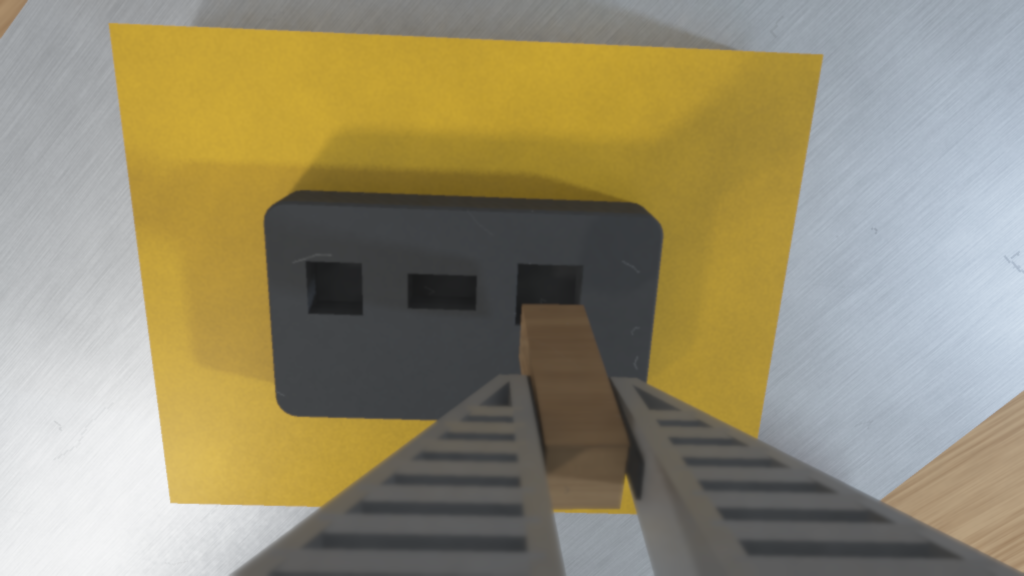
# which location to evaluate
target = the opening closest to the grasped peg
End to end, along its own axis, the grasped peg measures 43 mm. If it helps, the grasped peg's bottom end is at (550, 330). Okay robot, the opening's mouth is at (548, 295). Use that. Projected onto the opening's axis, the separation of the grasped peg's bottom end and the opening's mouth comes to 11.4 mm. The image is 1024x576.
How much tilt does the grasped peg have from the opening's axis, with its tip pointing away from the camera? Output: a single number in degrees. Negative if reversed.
-9

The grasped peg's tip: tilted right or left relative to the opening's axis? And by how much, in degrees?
0°

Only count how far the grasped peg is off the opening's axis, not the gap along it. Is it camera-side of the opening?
No.

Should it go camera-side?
Yes.

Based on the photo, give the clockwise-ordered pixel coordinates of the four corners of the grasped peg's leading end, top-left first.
(522, 303), (583, 304), (577, 356), (518, 355)

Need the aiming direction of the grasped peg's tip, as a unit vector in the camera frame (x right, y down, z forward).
[-0.06, -0.44, 0.89]

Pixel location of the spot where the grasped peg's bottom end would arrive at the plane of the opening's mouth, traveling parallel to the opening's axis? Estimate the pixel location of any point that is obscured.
(546, 311)

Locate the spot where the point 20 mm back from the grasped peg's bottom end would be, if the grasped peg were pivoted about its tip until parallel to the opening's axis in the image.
(559, 373)
